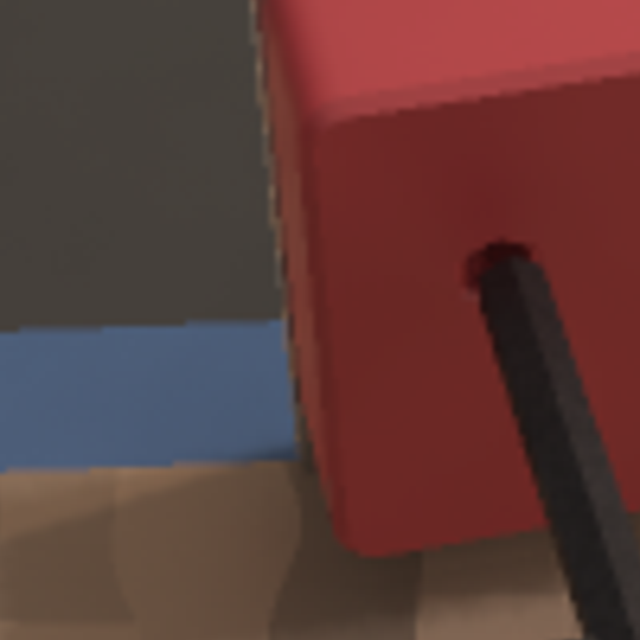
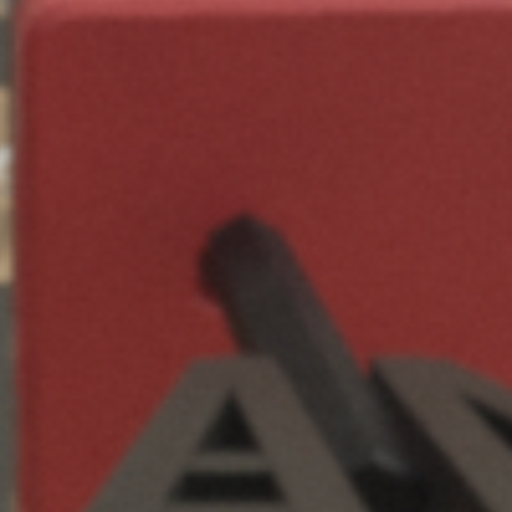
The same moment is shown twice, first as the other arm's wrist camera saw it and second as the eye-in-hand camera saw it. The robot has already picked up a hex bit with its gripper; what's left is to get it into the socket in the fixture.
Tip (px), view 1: (509, 281)
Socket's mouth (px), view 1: (500, 273)
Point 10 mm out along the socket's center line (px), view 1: (526, 355)
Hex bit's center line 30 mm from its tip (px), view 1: (596, 547)
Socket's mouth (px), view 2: (236, 274)
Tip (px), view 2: (243, 252)
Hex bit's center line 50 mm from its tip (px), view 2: (341, 451)
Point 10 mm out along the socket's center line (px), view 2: (251, 306)
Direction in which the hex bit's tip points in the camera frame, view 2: [0.00, -0.29, 0.96]
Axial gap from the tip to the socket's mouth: 3.7 mm
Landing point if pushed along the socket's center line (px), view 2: (238, 241)
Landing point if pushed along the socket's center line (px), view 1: (500, 251)
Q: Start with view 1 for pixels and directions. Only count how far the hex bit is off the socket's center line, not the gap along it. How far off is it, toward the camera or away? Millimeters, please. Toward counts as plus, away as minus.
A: +2.4 mm
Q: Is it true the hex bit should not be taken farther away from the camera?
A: No
